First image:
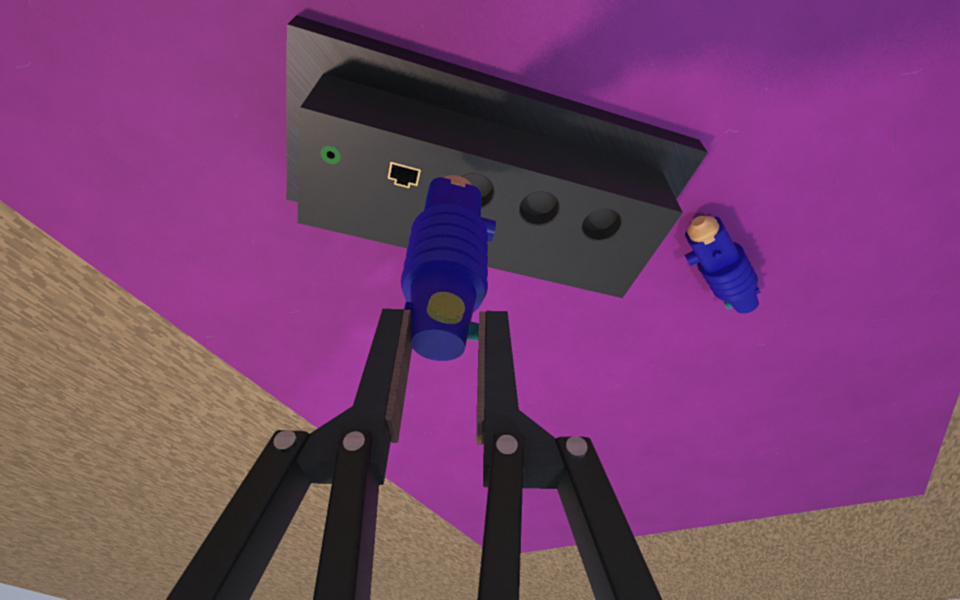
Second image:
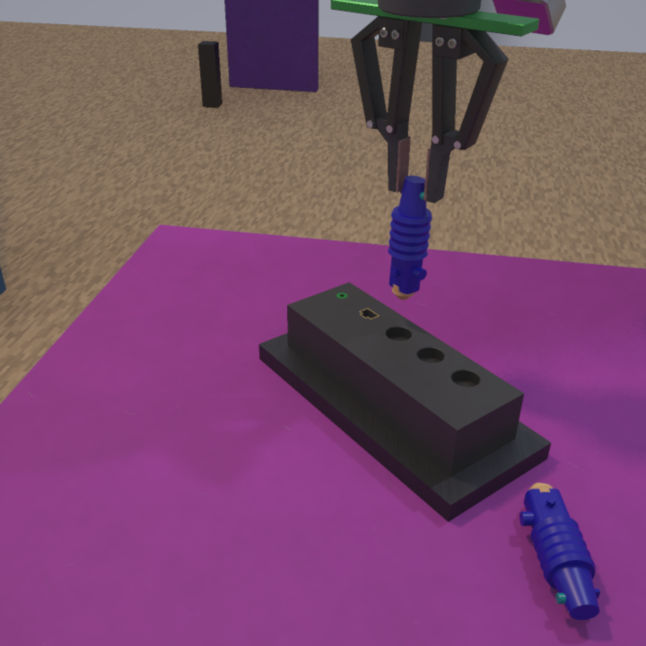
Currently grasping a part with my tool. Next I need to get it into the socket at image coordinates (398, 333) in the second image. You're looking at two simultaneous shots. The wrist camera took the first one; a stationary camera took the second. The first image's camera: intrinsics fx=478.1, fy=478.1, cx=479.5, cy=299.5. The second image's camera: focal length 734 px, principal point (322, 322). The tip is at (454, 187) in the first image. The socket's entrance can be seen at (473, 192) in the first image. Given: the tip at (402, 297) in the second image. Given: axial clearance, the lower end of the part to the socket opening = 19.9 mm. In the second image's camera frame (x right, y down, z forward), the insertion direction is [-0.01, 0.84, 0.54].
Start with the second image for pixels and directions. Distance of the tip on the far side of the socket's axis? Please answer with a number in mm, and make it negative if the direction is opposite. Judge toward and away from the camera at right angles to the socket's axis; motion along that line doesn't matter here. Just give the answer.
16.3
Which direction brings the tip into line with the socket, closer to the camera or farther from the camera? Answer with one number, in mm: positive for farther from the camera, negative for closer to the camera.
-16.3
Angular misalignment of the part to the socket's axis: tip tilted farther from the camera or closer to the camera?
closer
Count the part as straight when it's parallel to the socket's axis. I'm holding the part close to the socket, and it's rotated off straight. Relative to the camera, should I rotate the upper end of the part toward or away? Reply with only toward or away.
toward
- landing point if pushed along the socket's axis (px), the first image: (457, 163)
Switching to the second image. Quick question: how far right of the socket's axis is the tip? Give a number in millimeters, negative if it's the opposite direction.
1.0
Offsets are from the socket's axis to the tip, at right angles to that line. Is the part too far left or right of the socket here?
right
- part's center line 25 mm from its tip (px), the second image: (406, 266)
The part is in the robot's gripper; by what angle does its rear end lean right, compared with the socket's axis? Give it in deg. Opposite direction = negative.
1
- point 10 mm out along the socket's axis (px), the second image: (399, 321)
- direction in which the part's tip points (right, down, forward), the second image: [-0.04, 0.86, 0.51]
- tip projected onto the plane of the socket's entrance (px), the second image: (401, 321)
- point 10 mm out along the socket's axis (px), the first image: (473, 204)
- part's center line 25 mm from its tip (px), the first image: (451, 220)
